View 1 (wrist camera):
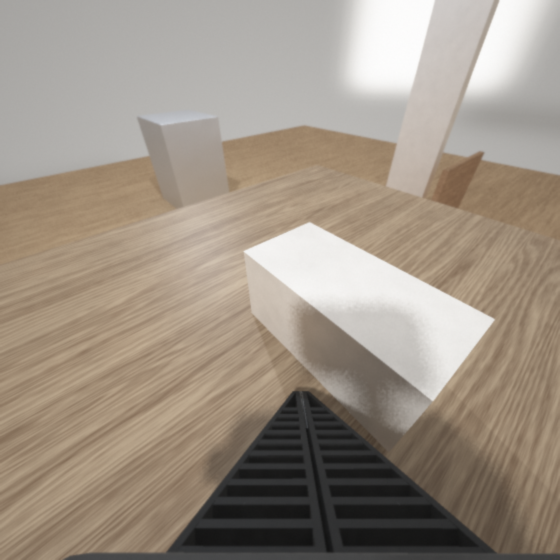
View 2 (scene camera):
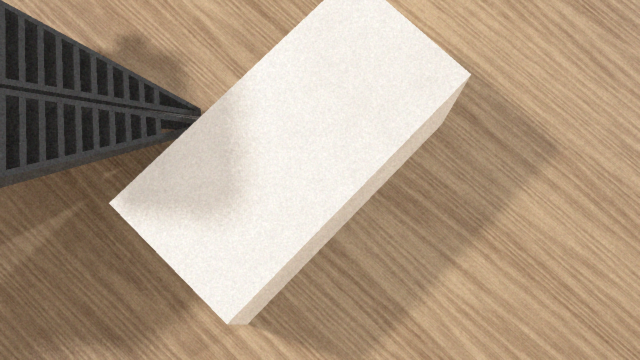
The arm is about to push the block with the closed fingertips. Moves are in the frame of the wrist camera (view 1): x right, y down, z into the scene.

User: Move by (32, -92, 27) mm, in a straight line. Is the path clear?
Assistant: No.

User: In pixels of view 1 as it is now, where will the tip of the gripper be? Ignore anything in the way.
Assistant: (344, 248)
